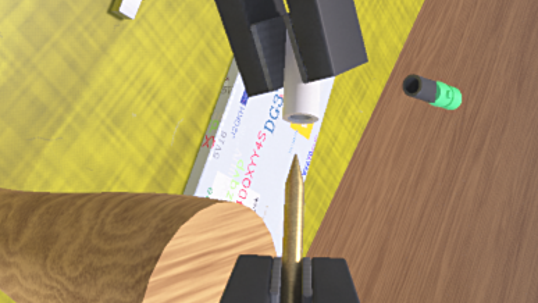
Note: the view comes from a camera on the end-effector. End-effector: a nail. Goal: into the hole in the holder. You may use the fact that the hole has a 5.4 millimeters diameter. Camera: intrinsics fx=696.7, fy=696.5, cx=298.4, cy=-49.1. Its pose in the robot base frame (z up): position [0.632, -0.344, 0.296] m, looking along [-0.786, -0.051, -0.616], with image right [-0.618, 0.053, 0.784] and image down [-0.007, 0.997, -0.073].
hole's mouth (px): (300, 118)
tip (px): (295, 154)
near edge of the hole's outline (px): (300, 115)
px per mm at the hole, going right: 4.0
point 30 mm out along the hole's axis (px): (295, 249)
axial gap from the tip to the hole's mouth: 10.8 mm
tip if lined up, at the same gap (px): (298, 162)
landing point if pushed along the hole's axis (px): (297, 108)
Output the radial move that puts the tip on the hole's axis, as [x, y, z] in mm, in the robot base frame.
[-5.6, 3.7, -3.8]
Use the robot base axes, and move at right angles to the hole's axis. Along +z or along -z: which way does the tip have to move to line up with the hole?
-z
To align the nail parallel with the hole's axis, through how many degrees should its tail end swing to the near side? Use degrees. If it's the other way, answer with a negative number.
2
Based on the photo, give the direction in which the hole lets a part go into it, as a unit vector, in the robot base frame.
[-0.42, -0.88, -0.22]
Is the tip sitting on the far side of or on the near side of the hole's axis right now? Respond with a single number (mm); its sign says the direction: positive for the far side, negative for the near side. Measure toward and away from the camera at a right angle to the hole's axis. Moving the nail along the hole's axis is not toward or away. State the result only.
-7.7
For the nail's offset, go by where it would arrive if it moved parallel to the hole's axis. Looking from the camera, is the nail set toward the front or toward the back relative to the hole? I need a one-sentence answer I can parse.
It is set toward the front.
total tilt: 2 degrees
